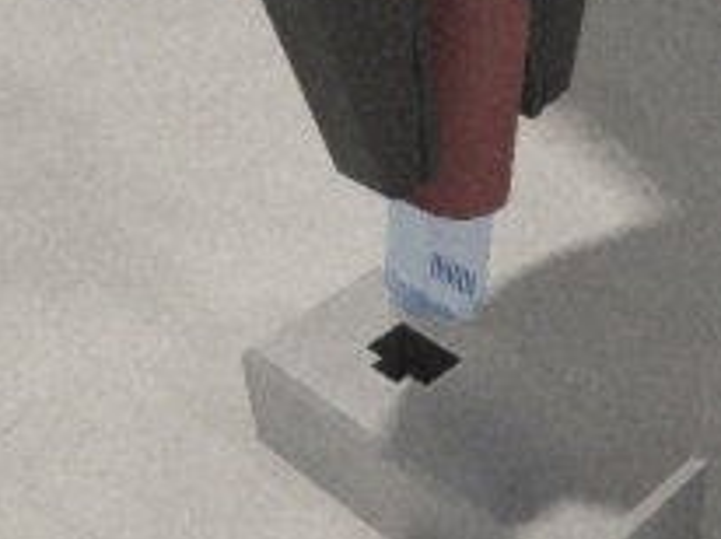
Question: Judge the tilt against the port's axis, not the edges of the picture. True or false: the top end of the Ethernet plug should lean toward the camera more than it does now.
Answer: True
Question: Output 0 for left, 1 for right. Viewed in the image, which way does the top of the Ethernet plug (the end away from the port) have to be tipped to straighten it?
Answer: 0
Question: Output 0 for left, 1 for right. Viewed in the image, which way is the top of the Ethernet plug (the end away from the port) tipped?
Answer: 1
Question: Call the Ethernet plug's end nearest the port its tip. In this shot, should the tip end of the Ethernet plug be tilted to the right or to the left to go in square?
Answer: It should be tilted to the right.
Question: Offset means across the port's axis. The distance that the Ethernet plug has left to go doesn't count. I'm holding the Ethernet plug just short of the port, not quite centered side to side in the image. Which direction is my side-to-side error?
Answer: Rightward.
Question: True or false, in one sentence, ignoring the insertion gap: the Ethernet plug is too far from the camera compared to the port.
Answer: False, it is not too far from the camera.
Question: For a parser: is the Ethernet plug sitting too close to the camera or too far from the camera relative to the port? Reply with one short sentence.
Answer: It is too close to the camera.
